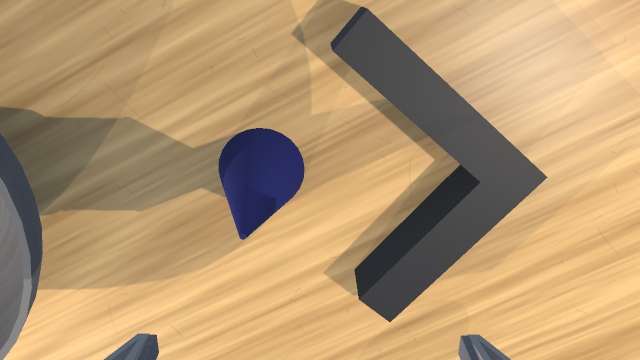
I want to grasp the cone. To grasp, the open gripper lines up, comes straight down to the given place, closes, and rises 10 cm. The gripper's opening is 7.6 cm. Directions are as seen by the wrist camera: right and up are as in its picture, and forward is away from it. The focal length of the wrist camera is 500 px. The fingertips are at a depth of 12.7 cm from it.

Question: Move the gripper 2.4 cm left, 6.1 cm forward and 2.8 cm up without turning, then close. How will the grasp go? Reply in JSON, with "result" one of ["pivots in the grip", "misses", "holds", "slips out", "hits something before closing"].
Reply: {"result": "holds"}
